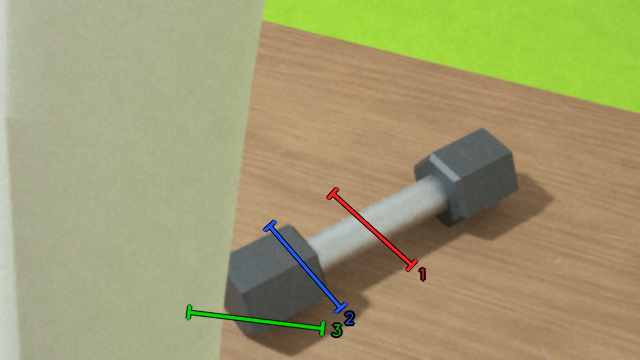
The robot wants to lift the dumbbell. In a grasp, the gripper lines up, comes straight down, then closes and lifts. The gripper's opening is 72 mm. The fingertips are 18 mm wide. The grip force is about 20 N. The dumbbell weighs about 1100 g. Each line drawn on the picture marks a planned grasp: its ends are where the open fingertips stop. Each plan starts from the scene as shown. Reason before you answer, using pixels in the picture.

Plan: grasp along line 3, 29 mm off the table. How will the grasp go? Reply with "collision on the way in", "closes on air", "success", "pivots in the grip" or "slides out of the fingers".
Open fingertips: (188, 312) and (322, 328)
Way in: clear.
The fingers overlap it by 17 mm from their tips.
They meet a corner or a slope.
That's too steep for friction to hold.
Answer: slides out of the fingers

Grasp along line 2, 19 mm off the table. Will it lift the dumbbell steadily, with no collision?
Open fingertips: (269, 226) and (340, 307)
Way in: clear.
The fingers overlap it by 27 mm from their tips.
Width at the pads: 52 mm
Once gripped, the pads press on it head-on.
Weight: about 1100 g
Center of mass: (373, 226), 51 mm horizontally from the middle of where it's gripped
That's more twist than the pads can resist.
Answer: No.
